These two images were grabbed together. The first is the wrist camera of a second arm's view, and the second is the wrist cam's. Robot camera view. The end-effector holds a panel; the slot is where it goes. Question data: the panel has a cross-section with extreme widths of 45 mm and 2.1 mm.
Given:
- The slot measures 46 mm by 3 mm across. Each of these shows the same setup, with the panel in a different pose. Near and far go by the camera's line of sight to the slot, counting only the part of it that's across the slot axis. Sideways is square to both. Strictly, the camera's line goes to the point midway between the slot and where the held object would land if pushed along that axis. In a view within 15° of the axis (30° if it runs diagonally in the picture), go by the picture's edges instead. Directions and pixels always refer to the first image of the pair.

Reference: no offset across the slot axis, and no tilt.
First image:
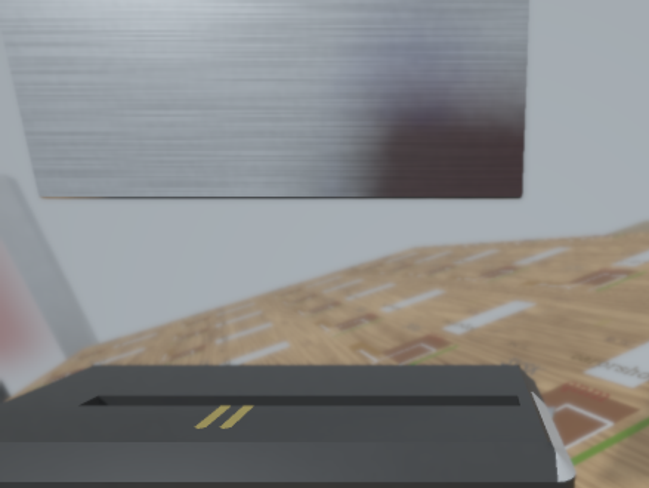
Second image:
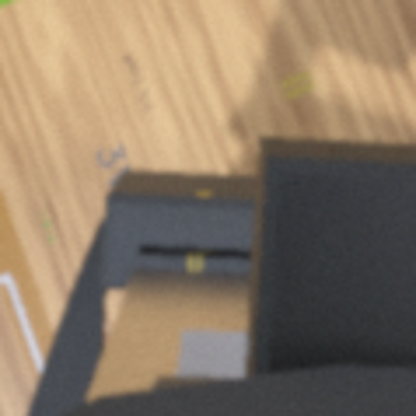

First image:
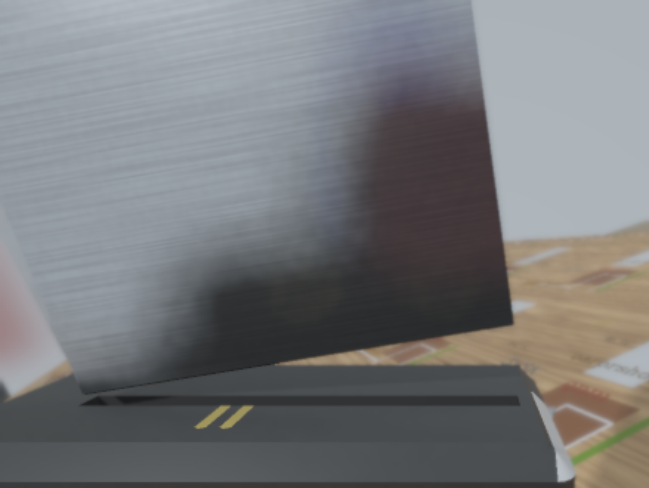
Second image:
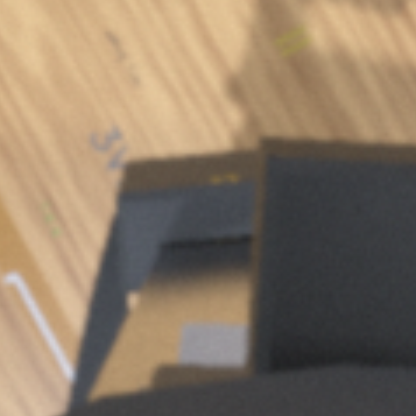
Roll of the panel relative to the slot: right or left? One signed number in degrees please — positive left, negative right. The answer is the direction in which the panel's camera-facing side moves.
-1
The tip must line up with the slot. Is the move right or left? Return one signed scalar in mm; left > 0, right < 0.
-0.1
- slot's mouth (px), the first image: (303, 400)

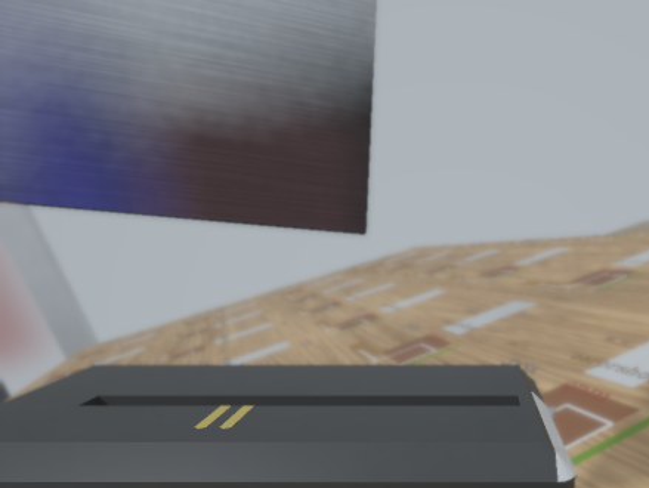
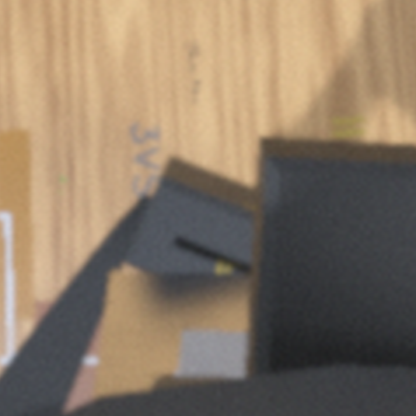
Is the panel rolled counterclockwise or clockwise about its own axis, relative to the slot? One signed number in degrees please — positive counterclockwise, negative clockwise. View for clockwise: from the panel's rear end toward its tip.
19
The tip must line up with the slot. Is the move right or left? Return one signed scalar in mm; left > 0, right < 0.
-14.0
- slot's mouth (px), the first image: (303, 400)
